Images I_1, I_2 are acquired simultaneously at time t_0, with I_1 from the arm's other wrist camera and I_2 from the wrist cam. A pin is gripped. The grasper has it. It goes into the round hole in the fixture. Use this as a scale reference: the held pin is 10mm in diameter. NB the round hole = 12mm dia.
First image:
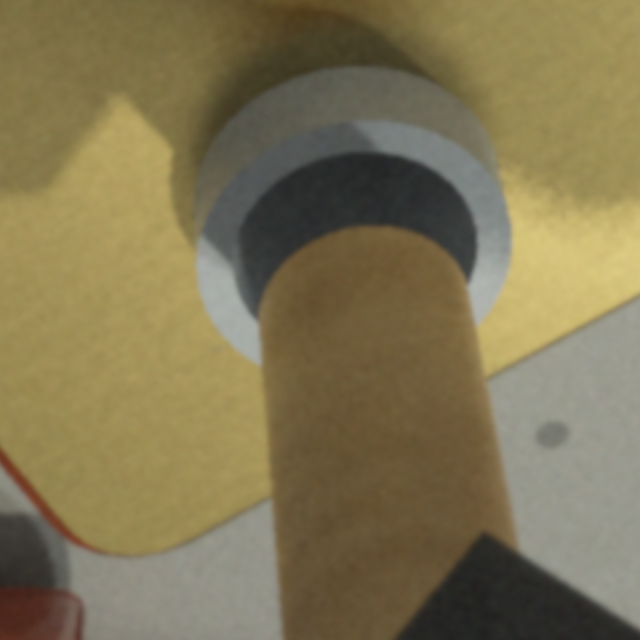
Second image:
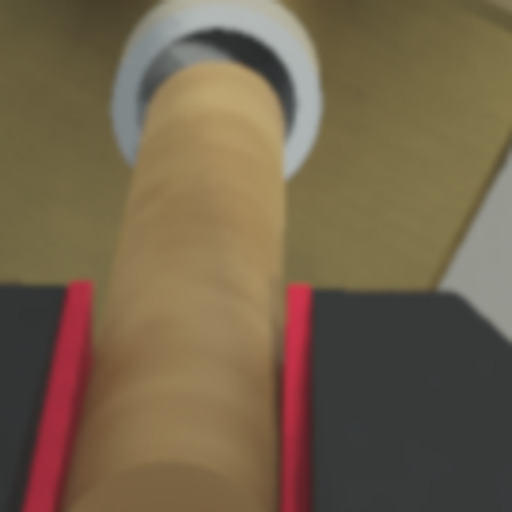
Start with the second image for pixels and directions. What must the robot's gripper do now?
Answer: It's lined up and straight, so slide it straight in.
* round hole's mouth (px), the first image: [356, 255]
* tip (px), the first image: [365, 315]
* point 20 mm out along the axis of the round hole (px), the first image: [393, 529]
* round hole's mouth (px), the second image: [216, 106]
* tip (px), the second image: [214, 130]
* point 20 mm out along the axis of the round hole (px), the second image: [206, 216]
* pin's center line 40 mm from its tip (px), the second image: [181, 422]
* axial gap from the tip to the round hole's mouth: 4.9 mm
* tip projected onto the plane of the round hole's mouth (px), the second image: [216, 106]
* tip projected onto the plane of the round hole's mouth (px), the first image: [357, 255]
